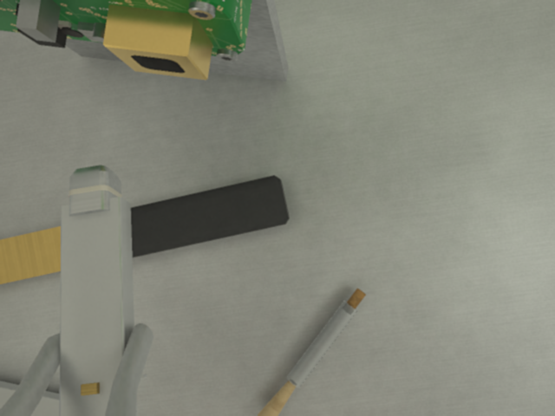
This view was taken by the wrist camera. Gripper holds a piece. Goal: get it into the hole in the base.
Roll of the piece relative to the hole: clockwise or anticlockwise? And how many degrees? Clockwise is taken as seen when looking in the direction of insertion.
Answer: anticlockwise, 4°
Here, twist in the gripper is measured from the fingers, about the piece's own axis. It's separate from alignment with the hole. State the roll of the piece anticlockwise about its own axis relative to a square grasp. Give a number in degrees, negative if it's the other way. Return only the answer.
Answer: 4
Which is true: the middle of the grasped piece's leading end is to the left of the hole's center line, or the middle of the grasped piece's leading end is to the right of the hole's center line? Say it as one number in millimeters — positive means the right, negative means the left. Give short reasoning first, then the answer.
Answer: Tip at (95, 172), hole at (158, 64)
Gap along the axis ≈ 28.0 mm
Pushed straight in, it lands at (112, 61)
Its miss has a component of 46.0 px to the left
Scale that way ≈ 4.27 px/mm
Offset = 46.0 / 4.27 = 10.8 mm
Final answer: -10.8
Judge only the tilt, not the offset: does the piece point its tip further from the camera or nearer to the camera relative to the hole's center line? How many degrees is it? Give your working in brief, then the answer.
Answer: If it were straight, the piece would be seen about 88° from end-on
It's seen about 69° from end-on
Its tail end leans 88 - 69 = 19° nearer to the camera, so its tip points further from the camera
Final answer: further, 19°
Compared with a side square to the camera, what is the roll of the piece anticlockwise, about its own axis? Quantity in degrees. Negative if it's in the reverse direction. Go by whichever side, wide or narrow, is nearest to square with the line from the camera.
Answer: 27
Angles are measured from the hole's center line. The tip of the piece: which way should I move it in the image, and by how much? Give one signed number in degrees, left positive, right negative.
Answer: -9°
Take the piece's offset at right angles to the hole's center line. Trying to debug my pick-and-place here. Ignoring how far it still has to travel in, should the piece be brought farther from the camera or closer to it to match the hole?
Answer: Closer
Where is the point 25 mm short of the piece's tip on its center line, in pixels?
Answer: (97, 271)
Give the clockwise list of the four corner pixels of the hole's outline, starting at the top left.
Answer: (127, 54), (175, 59), (187, 74), (144, 68)
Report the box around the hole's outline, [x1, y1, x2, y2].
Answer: [127, 54, 187, 74]
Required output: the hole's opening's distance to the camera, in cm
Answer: 13.4 cm
